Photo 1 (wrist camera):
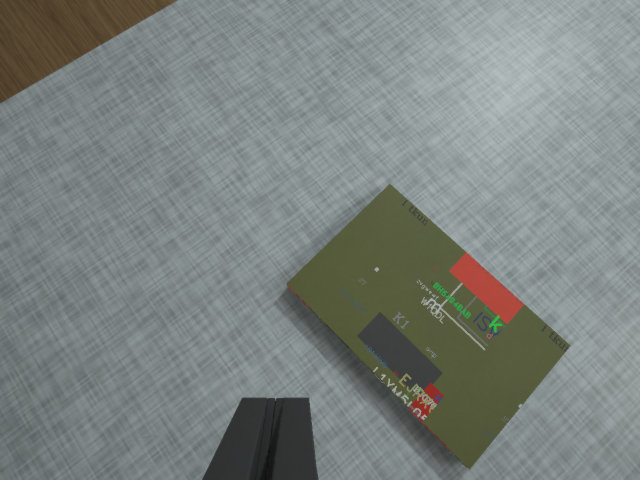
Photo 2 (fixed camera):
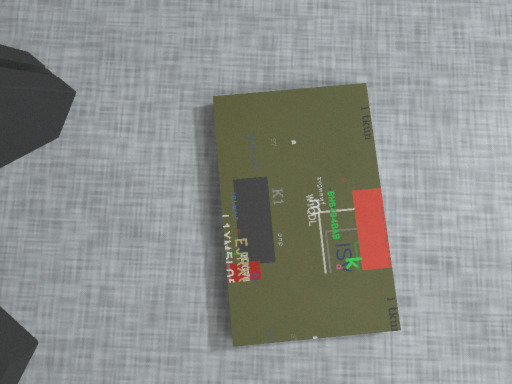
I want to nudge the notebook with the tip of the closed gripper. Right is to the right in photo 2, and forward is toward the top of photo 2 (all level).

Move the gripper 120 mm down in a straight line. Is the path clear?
Yes
